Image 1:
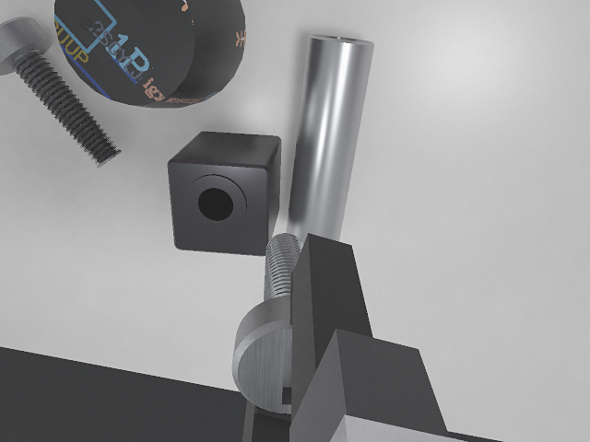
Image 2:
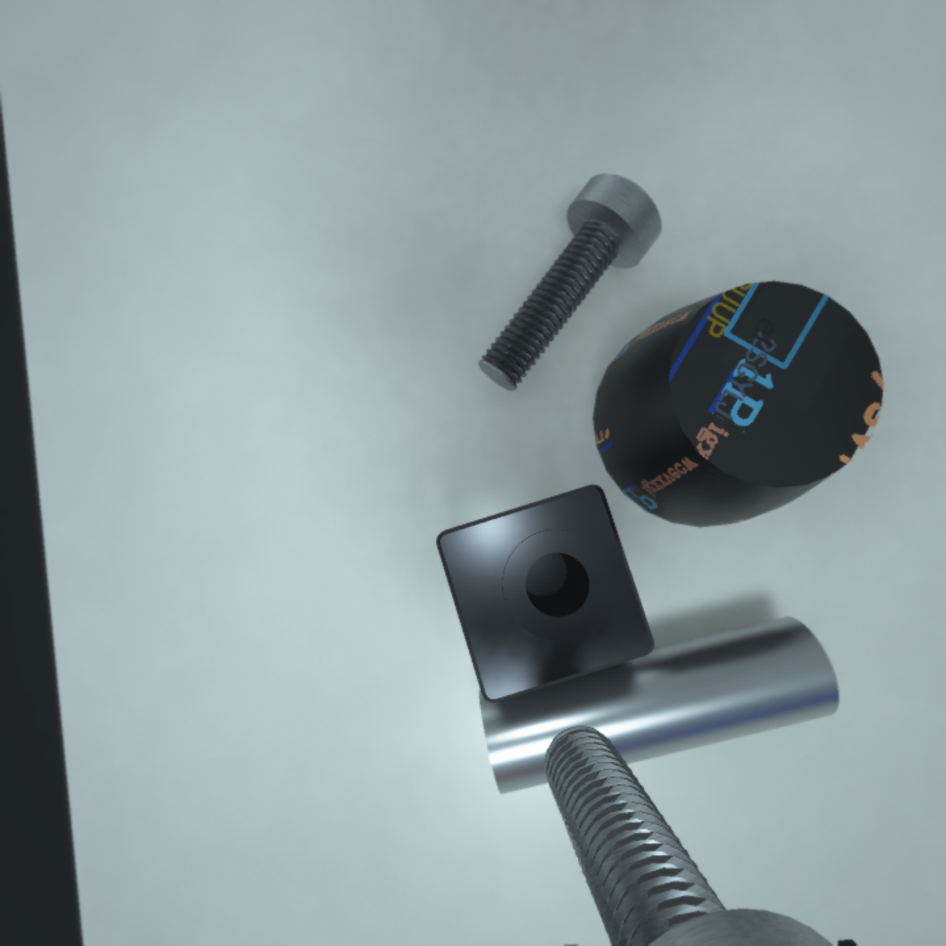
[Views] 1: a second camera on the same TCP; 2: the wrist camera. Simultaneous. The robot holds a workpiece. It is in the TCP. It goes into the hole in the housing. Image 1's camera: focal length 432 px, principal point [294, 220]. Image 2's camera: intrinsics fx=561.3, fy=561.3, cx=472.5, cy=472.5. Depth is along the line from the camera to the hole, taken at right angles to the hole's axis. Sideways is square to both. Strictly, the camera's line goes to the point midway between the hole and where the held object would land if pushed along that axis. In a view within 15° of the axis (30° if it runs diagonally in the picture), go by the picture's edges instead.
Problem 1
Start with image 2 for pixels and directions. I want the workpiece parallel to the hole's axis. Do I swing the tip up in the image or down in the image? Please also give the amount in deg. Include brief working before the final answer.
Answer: Tip at [579, 761]
30 mm back along its center line: [630, 856]
If it were straight, that would be at [609, 839]
The difference has a component of 17.2 px down in the image
At about 6.67 px/mm, that's 17.2 / 6.67 = 2.6 mm
Its rear end leans asin(2.6 / 30) = 5° that way, so its tip points up in the image
Answer: 5 degrees down
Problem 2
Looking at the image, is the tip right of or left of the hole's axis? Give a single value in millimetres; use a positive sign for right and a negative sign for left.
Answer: 1.7
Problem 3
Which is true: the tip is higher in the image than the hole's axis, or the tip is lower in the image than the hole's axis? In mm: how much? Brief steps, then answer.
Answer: Tip at [579, 761], hole at [557, 584]
Gap along the axis ≈ 20.6 mm
Pushed straight in, it lands at [566, 726]
Its miss has a component of 142.1 px down in the image
Scale that way ≈ 4.08 px/mm
Offset = 142.1 / 4.08 = 34.8 mm
Answer: 34.8 mm lower
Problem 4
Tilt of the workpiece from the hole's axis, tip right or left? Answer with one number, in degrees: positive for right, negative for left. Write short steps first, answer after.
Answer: Tip at [579, 761]
30 mm back along its center line: [630, 856]
If it were straight, that would be at [609, 839]
The difference has a component of 20.6 px right
At about 6.34 px/mm, that's 20.6 / 6.34 = 3.2 mm
Its rear end leans asin(3.2 / 30) = 6° that way, so its tip points left
Answer: -6
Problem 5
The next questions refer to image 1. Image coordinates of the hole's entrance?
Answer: [215, 204]
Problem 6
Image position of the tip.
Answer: [285, 249]
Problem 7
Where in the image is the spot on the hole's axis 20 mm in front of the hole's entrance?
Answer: [203, 224]
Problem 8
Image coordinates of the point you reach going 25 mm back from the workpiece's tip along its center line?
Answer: [286, 279]
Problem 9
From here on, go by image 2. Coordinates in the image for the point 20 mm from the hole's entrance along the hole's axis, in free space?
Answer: [568, 594]
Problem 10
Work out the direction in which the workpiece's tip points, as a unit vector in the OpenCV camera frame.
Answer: [-0.08, 0.01, 1.00]
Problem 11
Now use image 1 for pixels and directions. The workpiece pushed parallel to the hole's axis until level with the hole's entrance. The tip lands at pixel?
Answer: [289, 227]
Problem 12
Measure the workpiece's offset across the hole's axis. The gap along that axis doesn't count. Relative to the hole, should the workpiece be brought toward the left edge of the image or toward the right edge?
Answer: It should be brought toward the left edge.
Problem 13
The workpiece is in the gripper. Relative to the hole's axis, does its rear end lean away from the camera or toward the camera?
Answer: toward
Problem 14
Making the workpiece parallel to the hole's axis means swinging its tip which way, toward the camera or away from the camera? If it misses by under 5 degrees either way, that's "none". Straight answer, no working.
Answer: toward
